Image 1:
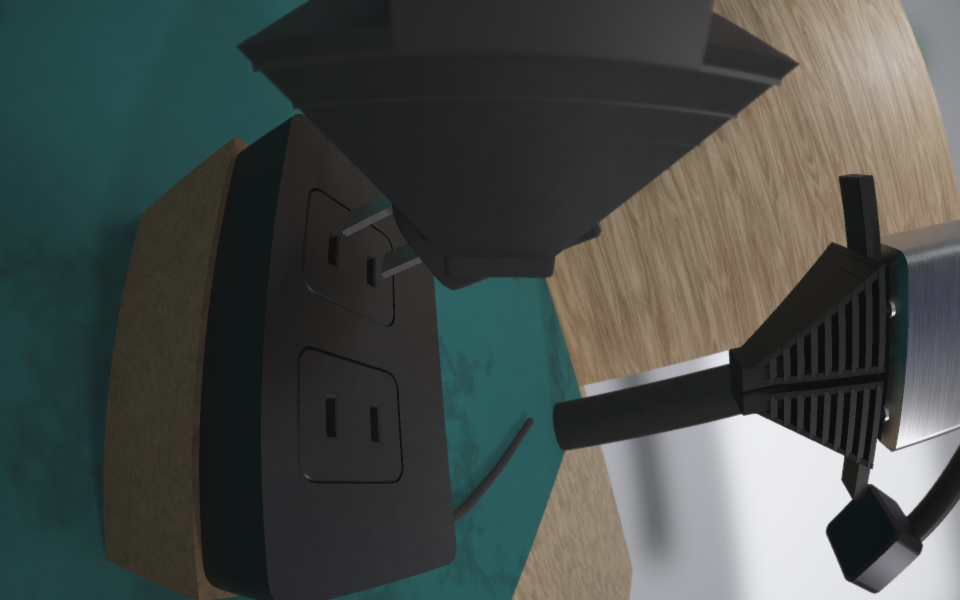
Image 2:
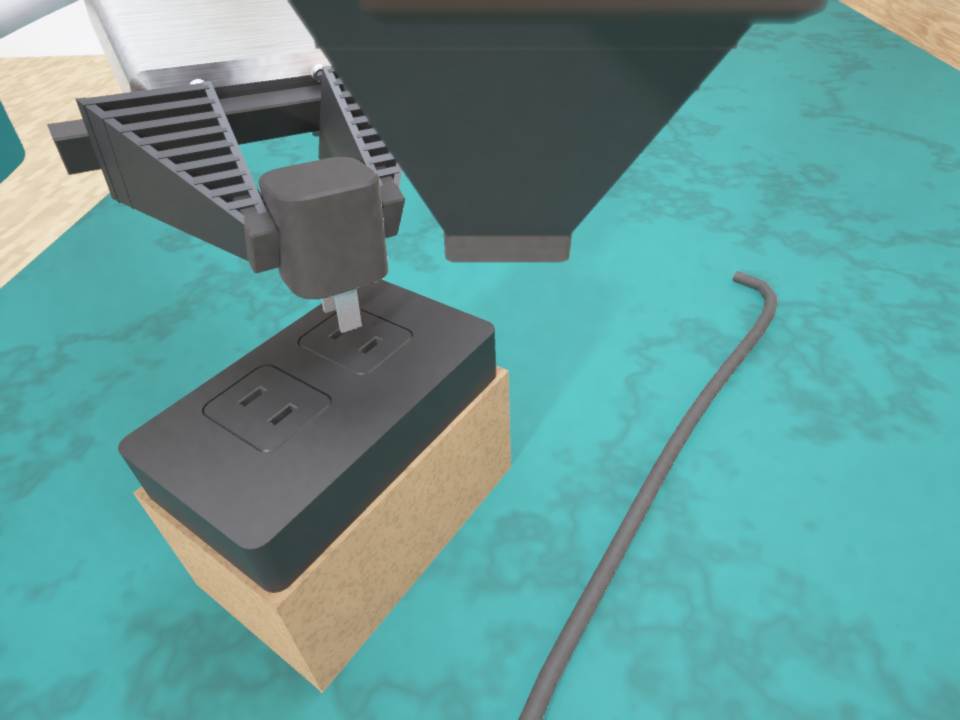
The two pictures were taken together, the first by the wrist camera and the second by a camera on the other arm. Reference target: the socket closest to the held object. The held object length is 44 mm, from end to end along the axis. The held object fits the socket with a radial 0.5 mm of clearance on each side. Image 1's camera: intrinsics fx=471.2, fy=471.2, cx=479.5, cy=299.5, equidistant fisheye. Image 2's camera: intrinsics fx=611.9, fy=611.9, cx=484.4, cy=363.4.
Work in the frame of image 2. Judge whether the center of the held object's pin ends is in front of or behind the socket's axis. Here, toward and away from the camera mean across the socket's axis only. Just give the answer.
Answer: behind

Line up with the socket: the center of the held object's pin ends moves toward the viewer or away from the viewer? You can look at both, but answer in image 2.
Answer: toward

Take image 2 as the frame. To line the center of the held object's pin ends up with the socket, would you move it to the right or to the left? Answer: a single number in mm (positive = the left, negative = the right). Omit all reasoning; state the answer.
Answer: -2.4

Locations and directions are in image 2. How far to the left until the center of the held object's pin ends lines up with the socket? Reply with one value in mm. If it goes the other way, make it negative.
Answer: -2.4

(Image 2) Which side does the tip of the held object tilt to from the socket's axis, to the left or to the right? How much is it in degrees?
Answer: left, 3.7°

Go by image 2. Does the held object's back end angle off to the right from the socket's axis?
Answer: yes

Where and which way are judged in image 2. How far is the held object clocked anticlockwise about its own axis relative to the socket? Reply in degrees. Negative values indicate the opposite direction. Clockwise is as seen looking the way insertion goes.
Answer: -21.1

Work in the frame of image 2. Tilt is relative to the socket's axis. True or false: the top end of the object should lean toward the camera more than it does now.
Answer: True

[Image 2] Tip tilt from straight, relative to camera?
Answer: 2.5° toward the camera.

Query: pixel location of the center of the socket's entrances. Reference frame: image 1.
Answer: (353, 259)

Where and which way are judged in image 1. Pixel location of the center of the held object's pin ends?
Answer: (365, 246)

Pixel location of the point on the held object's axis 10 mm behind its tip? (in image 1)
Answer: (405, 227)

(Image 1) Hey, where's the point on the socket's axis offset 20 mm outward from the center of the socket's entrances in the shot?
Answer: (432, 229)

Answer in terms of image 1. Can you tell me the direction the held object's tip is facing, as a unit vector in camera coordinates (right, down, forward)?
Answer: [-0.88, 0.32, 0.34]

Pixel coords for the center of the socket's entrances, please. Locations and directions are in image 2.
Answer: (355, 337)

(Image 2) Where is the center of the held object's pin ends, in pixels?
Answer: (342, 319)

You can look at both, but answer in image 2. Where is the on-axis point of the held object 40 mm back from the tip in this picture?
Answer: (321, 192)

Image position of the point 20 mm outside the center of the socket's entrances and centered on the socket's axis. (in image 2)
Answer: (342, 283)

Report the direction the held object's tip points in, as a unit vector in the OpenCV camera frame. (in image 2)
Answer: [0.00, 0.79, 0.61]

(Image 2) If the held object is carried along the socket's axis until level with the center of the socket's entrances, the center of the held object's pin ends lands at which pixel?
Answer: (346, 334)

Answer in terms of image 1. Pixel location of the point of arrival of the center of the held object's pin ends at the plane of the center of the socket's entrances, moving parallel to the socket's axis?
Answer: (343, 255)
